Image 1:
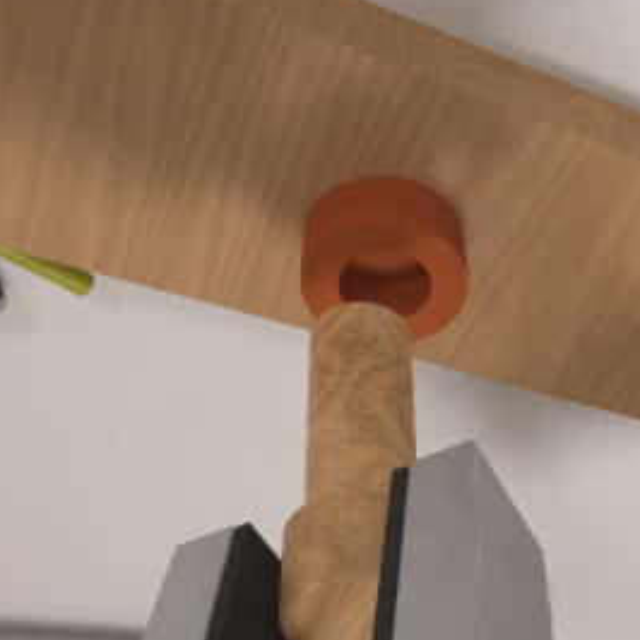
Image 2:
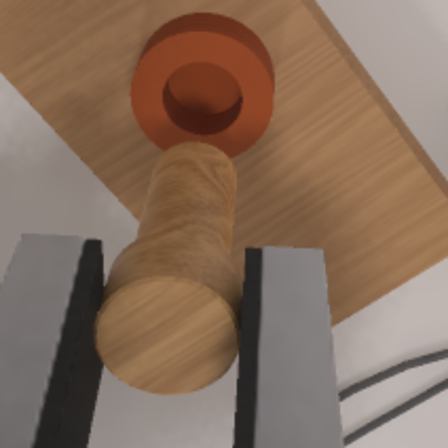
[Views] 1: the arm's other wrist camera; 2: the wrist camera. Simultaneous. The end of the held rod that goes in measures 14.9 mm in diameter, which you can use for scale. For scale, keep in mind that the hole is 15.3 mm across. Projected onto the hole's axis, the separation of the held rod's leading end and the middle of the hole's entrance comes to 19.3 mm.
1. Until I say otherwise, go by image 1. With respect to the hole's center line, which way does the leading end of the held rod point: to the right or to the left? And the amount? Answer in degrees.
0.0 degrees
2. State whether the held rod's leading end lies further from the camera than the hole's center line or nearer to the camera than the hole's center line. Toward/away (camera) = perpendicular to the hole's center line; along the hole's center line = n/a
nearer
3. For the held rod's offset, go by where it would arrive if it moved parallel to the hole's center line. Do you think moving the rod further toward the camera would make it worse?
Yes
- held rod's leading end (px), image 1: (360, 339)
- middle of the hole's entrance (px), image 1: (385, 286)
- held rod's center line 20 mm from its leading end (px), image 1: (361, 439)
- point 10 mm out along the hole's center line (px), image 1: (386, 328)
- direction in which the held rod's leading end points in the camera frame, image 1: [-0.14, -0.75, 0.64]
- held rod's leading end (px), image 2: (194, 179)
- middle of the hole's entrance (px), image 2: (202, 99)
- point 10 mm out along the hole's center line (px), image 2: (198, 119)
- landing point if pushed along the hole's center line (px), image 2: (202, 136)
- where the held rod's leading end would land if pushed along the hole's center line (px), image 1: (360, 254)
